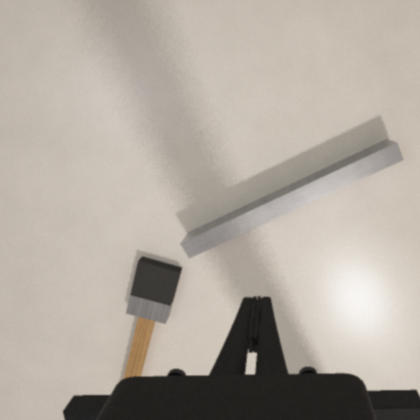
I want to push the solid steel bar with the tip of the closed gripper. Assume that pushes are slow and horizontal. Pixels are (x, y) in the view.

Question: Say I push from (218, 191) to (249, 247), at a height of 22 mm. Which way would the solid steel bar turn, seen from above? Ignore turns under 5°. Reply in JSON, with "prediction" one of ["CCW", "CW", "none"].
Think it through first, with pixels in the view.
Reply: In the view, it goes mostly down.
The center of mass is at (287, 198).
The push's line passes left of the center of mass.
Pushing down, left of the center of mass, turns it counterclockwise.
Answer: {"prediction": "CCW"}
